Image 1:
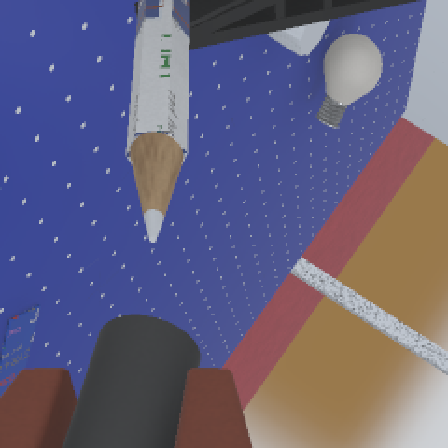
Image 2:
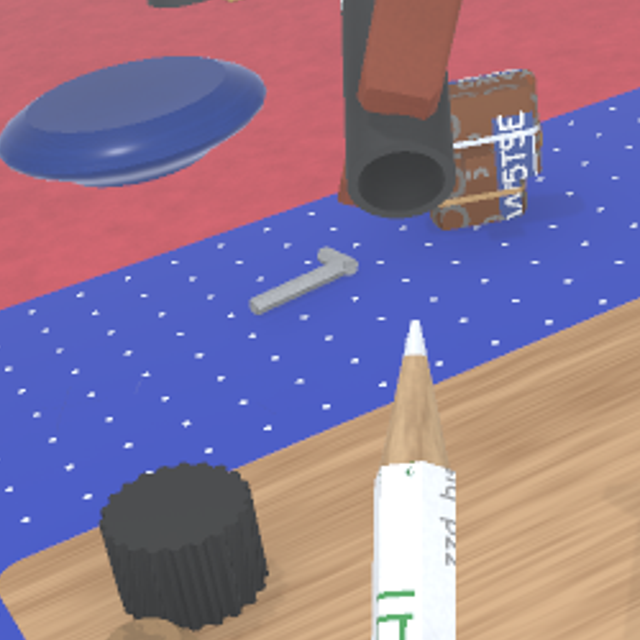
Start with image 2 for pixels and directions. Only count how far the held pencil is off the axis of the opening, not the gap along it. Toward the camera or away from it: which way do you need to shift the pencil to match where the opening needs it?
Toward

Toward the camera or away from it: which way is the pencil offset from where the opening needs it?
Away

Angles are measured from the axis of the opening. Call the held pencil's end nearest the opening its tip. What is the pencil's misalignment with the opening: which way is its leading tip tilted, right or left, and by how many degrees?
Right, 3 degrees

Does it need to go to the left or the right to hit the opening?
left

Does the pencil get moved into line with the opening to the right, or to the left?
left

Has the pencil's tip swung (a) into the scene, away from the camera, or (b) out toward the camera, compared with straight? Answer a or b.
b

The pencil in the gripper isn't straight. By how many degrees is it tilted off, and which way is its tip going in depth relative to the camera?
10°, tip toward the camera
